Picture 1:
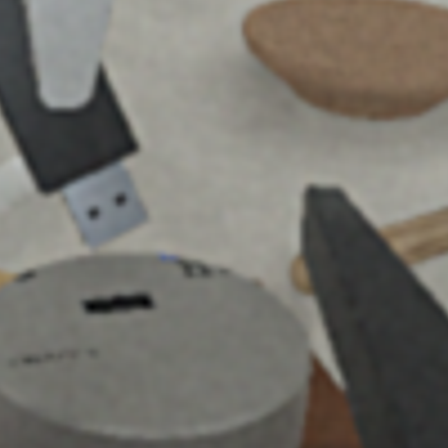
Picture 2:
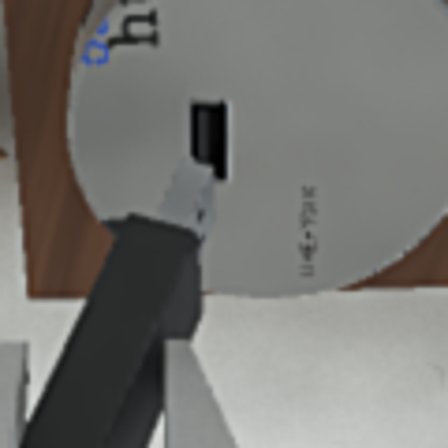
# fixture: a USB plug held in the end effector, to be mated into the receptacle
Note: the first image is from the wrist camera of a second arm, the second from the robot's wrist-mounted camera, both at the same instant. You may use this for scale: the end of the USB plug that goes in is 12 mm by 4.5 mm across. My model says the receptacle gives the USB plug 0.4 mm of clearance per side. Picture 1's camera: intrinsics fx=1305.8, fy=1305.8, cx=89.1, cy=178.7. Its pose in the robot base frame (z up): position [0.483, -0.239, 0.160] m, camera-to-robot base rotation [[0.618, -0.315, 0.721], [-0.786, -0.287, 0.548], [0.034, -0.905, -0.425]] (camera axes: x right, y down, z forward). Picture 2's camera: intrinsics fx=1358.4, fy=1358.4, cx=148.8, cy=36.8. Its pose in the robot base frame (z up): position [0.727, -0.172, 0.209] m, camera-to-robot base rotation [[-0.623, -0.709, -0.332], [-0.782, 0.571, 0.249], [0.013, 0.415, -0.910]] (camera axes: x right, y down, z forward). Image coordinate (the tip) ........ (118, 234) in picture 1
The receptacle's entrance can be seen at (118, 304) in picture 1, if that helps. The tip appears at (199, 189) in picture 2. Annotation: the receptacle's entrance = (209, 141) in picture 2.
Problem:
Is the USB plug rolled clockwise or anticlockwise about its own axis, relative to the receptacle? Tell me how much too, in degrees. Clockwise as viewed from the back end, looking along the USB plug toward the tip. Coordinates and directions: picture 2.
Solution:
2° clockwise
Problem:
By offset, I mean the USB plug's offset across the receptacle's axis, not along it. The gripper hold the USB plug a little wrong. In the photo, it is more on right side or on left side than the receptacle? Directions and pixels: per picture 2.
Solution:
Left side
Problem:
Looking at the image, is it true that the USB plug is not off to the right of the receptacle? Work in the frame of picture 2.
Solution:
Yes
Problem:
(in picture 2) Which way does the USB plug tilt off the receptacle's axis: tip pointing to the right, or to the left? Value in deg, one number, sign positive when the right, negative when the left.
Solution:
+24
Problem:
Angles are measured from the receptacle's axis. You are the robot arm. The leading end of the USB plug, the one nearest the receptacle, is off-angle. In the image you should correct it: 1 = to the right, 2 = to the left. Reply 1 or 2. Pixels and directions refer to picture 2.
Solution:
2
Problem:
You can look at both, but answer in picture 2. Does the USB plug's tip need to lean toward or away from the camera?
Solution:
It needs to lean away from the camera.
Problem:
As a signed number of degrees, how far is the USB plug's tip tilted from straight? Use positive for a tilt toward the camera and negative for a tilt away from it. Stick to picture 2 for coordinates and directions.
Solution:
+21°
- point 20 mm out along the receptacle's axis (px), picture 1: (123, 203)
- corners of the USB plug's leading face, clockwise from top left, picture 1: (85, 247), (146, 218), (151, 220), (89, 250)
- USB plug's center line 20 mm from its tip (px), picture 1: (70, 131)
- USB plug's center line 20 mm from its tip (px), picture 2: (144, 313)
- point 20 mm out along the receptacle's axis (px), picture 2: (217, 217)
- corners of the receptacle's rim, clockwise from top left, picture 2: (190, 102), (227, 101), (228, 180), (191, 181)
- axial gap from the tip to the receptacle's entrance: 13 mm
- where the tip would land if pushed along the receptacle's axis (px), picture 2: (195, 142)
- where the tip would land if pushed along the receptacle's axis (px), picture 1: (115, 298)
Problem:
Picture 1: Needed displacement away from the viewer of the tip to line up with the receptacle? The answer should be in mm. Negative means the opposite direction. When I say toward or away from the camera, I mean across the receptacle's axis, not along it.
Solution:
-2
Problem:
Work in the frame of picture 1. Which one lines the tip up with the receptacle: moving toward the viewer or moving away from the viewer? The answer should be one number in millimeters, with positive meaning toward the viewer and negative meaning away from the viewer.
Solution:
+2
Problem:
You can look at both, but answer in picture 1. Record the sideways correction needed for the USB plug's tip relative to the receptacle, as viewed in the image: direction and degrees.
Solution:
Left, 27°
